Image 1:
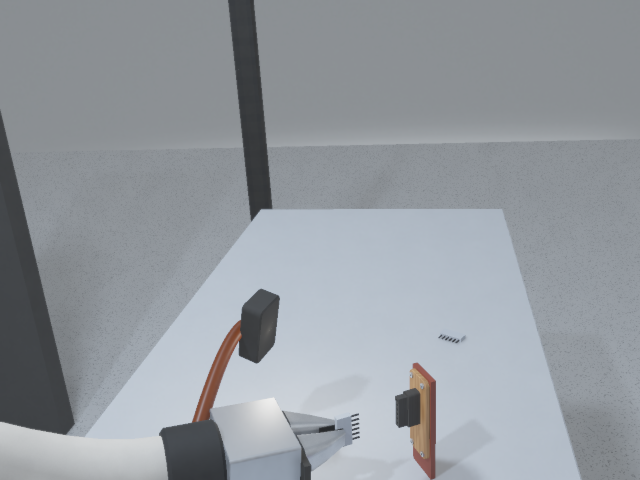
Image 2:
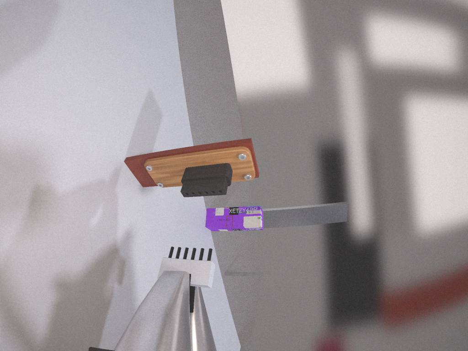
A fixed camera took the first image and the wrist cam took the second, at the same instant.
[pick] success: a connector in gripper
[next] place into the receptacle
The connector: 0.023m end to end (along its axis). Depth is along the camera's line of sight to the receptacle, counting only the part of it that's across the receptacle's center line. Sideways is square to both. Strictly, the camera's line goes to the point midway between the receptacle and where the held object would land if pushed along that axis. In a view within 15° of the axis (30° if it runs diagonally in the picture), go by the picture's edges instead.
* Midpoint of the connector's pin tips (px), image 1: (359, 425)
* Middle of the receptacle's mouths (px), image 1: (397, 412)
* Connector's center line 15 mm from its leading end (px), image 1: (344, 430)
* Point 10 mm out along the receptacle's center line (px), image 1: (387, 414)
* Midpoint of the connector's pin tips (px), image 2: (190, 248)
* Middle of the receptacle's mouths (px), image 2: (202, 193)
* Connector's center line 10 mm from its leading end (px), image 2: (187, 263)
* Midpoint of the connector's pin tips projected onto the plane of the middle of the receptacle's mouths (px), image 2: (203, 195)
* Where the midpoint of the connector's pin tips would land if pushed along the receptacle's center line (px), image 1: (398, 414)

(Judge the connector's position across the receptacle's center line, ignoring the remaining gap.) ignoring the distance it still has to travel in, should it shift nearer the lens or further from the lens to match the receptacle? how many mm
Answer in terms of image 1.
further from the lens, 2 mm

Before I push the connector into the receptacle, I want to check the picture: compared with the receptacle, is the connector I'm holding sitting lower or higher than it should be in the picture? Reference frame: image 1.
lower

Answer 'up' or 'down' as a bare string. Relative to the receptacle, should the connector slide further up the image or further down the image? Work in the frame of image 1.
up
